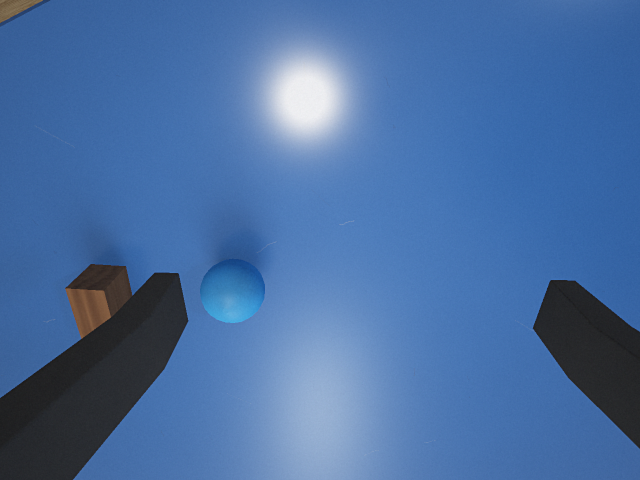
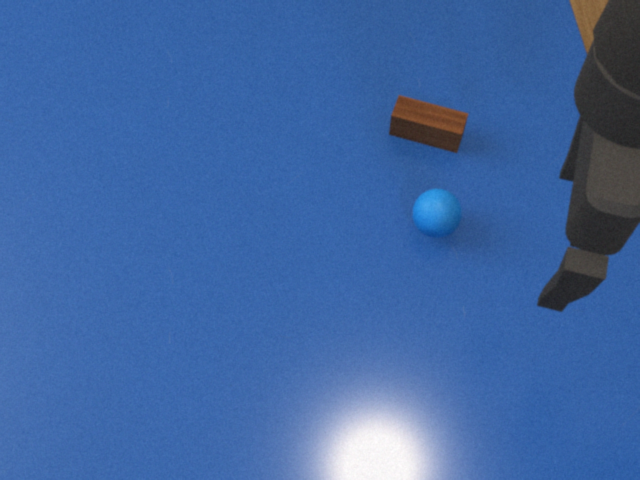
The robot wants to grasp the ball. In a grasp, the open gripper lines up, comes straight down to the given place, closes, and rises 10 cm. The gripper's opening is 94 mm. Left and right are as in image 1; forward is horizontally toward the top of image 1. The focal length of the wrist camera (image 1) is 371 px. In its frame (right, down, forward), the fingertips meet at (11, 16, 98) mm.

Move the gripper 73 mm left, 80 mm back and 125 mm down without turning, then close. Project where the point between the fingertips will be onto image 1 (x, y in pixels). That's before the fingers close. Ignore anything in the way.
(230, 279)

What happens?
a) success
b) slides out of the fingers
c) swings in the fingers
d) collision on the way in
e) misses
a

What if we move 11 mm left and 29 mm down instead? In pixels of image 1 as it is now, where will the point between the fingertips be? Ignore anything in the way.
(320, 247)

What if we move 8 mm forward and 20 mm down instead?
(357, 239)
